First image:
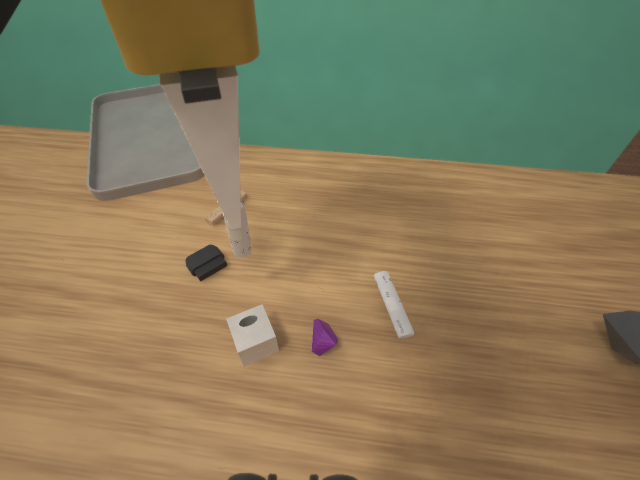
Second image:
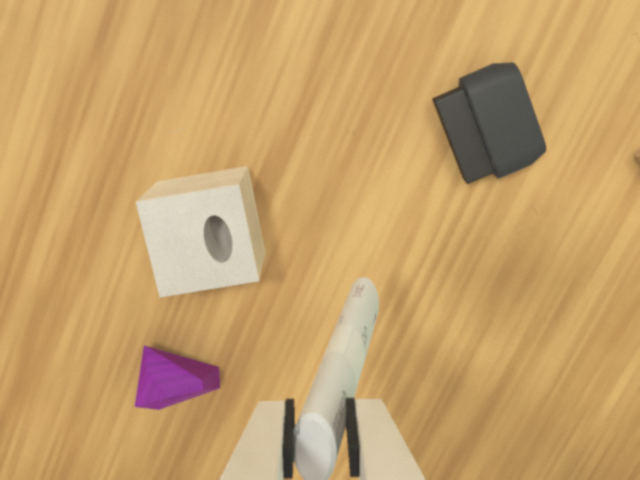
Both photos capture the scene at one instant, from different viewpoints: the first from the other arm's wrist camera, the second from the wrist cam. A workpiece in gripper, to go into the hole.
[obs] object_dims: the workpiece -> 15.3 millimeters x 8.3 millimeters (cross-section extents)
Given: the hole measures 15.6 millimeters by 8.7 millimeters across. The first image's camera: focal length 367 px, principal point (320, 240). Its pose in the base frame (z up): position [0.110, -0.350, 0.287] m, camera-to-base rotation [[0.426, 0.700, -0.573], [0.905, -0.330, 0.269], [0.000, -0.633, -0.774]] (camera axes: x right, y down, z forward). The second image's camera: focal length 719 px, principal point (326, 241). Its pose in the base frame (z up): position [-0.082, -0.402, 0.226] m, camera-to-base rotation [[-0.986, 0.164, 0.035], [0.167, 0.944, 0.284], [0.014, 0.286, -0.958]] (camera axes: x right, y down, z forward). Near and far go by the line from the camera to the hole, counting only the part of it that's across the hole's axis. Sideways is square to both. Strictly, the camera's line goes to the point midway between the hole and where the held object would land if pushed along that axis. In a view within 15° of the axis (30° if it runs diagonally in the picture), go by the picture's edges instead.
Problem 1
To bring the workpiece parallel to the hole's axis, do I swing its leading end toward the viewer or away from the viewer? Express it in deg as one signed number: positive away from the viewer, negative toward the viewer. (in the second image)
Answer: 4
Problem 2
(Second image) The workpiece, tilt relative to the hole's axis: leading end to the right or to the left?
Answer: right
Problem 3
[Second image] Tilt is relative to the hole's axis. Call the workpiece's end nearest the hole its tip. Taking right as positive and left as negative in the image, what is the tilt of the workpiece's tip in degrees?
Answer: 11°
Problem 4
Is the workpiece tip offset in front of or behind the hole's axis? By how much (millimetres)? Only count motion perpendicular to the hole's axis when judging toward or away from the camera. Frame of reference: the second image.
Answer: behind, 1.6 mm
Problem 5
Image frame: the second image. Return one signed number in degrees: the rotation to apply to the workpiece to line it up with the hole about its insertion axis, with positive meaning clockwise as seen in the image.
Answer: -9
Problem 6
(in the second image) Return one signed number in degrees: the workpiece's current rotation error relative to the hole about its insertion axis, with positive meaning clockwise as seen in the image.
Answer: 9
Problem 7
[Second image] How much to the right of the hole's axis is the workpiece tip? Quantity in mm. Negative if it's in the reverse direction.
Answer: 43.9
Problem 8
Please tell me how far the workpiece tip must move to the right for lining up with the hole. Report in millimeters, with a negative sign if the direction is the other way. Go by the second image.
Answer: -43.9
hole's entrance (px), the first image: (248, 321)
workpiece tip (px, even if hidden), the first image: (243, 252)
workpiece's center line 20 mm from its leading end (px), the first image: (240, 241)
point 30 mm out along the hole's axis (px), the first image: (242, 302)
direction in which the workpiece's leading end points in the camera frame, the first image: [-0.09, 0.48, 0.87]
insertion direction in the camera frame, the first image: [0.00, 0.63, 0.77]
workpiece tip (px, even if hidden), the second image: (364, 302)
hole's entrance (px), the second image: (218, 239)
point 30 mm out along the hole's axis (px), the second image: (203, 270)
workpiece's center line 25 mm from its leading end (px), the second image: (349, 344)
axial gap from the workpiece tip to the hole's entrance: 35.0 mm
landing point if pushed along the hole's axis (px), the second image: (356, 261)
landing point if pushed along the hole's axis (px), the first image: (249, 276)
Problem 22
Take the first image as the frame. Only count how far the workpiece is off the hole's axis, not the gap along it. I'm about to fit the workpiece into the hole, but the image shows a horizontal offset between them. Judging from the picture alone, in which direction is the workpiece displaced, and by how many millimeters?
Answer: Right, 11.3 mm.
